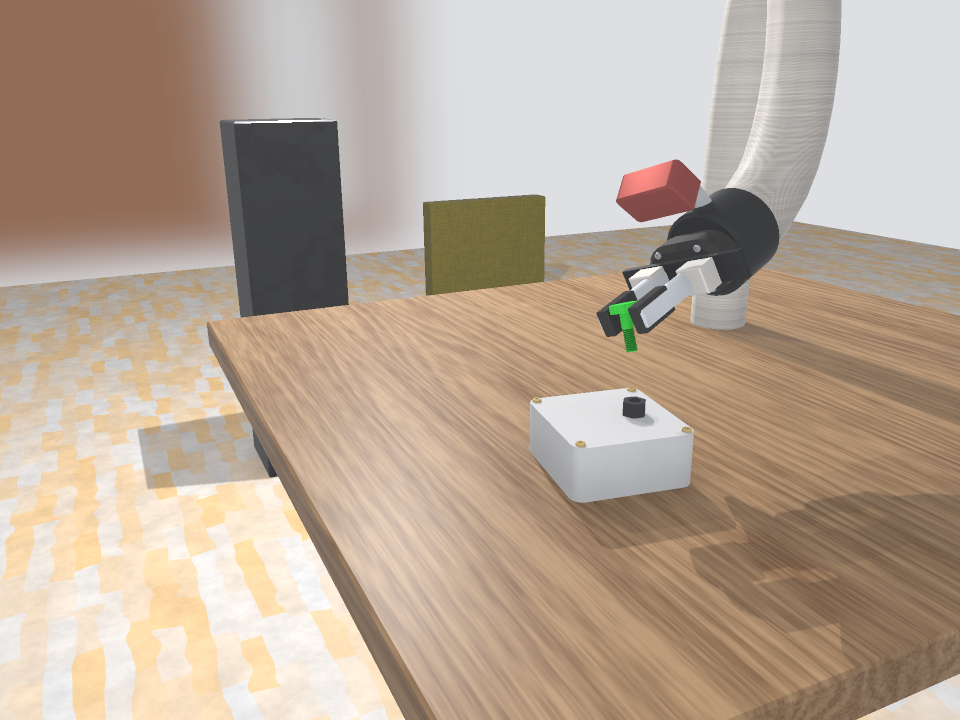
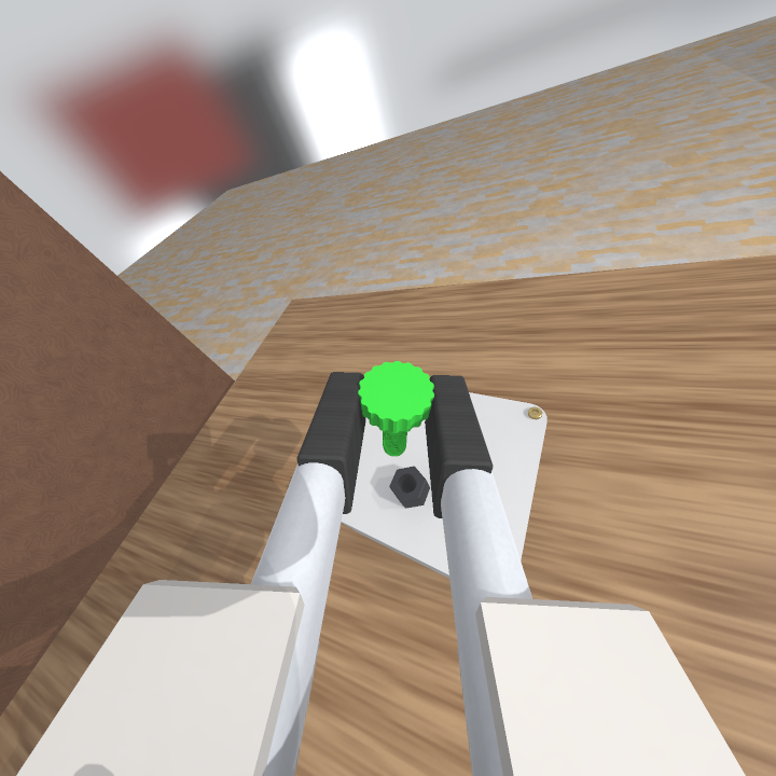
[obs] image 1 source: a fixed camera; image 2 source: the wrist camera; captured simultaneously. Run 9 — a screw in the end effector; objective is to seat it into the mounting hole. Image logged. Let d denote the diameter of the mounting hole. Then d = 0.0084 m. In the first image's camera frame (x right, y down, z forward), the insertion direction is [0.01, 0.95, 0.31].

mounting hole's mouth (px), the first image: (634, 400)
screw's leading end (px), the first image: (632, 351)
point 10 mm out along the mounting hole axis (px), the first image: (635, 386)
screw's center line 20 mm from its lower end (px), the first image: (626, 321)
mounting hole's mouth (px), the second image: (407, 483)
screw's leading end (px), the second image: (394, 446)
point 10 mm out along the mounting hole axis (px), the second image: (401, 474)
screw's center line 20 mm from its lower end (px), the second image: (395, 414)
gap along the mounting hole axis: 33 mm
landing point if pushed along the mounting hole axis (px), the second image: (415, 481)
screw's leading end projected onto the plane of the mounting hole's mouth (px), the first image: (629, 399)

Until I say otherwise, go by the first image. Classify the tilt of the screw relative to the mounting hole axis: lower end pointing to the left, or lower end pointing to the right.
right

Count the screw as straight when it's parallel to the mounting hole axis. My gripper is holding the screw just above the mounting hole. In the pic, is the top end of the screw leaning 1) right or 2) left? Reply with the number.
2

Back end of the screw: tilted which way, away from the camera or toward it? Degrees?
Away from the camera, 11°

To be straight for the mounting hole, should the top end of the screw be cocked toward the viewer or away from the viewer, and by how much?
Toward the viewer, 11°

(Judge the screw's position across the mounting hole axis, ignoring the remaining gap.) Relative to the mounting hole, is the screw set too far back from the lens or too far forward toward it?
Too far back from the lens, 2 mm.

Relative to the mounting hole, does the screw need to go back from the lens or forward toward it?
Forward toward the lens, 2 mm.

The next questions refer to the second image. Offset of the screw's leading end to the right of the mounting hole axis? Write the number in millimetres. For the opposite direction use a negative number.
+4

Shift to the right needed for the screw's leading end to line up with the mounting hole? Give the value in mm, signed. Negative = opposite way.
-4
